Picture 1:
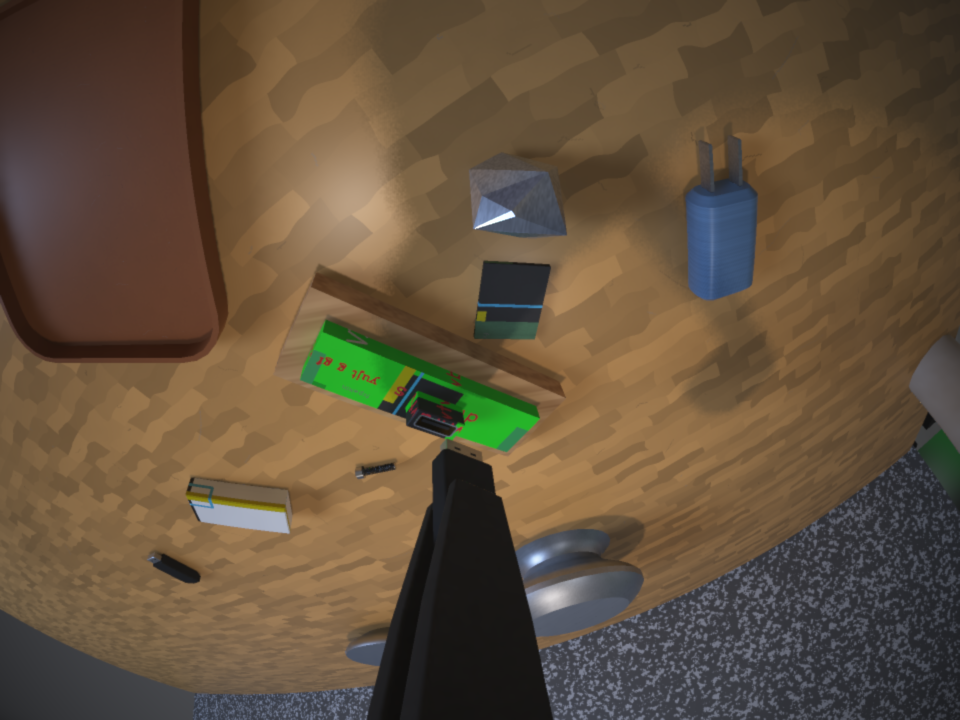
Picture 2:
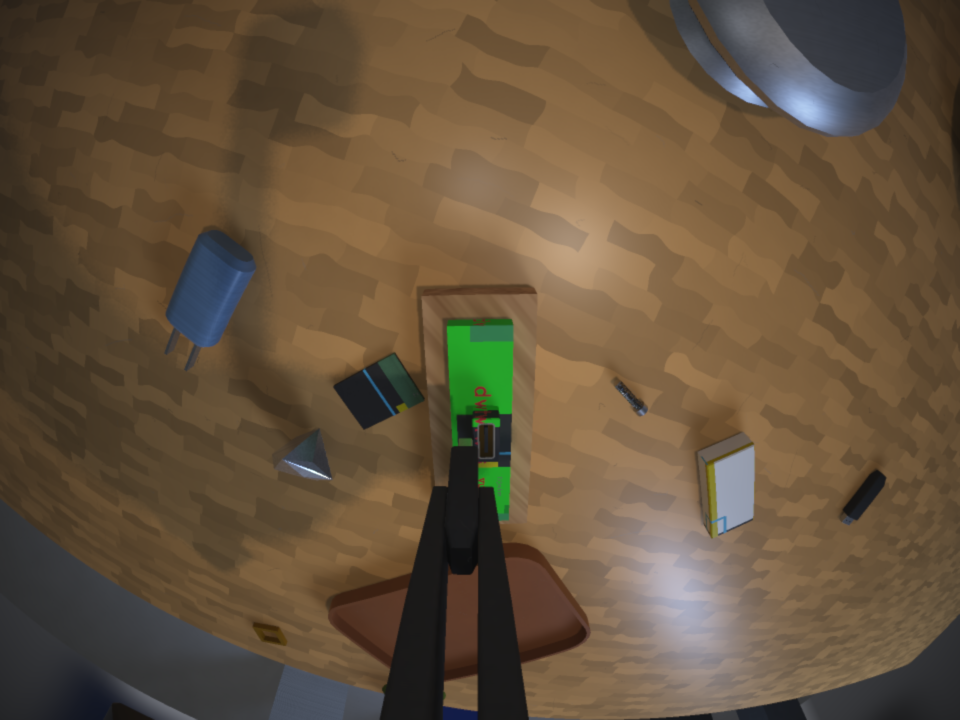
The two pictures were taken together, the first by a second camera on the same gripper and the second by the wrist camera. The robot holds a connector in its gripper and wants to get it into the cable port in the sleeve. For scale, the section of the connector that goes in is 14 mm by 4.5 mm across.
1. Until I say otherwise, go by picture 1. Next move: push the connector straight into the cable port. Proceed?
Not yet. Tilt the connector's rear end 3° right and 3° away from the camera, pivoting on its tip. Shift the connector 8 mm left and 3 mm away from the camera. Then slide it straight in.
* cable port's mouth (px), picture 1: [435, 426]
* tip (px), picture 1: [461, 448]
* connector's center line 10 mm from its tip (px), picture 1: [462, 471]
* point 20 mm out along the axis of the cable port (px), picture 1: [440, 470]
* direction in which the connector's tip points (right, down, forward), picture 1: [-0.09, -0.59, 0.80]
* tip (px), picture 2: [465, 454]
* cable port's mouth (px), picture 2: [486, 441]
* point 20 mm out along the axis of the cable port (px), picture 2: [487, 474]
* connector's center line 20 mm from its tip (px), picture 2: [464, 496]
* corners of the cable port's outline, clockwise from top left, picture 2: [478, 424], [493, 424], [493, 457], [479, 457]
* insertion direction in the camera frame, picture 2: [-0.01, -0.39, 0.92]
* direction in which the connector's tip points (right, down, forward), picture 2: [0.00, -0.45, 0.89]
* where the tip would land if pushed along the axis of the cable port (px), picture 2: [466, 431]
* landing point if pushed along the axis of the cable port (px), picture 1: [456, 417]
